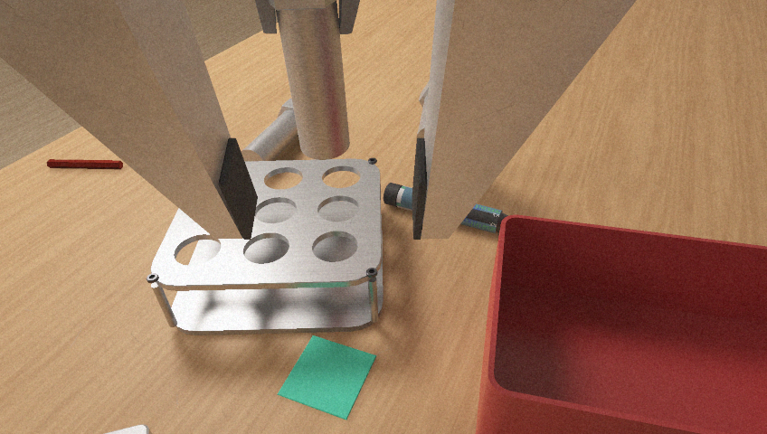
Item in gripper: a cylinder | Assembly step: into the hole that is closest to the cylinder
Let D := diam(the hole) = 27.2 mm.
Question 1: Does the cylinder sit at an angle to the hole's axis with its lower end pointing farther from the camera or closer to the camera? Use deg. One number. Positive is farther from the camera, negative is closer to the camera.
7
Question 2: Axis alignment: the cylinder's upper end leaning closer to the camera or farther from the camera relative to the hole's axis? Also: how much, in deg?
7° closer
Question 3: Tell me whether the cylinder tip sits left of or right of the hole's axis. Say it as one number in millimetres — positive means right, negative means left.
1
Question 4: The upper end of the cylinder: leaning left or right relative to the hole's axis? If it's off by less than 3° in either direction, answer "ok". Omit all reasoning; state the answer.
ok
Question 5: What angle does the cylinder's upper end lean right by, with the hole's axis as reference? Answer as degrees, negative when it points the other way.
-1
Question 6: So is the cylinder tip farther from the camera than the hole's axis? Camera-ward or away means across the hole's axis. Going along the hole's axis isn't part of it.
No
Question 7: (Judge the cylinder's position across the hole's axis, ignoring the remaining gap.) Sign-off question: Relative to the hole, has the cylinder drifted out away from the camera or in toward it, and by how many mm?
In toward the camera, 8 mm
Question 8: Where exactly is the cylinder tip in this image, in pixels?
(325,144)
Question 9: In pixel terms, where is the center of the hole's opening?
(335,245)
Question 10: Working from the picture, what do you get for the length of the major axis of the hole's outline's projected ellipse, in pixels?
46
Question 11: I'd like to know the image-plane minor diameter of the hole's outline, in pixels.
31
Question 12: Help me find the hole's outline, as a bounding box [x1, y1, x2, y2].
[312, 231, 357, 262]
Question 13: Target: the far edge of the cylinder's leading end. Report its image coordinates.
(323,129)
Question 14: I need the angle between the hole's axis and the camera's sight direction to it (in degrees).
48
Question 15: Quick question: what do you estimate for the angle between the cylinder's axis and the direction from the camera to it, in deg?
53
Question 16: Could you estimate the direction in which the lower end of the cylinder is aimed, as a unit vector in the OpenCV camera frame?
[0.02, 0.69, 0.72]
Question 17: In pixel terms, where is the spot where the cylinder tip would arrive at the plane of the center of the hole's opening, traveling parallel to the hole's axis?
(337,254)
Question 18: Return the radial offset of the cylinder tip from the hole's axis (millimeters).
8
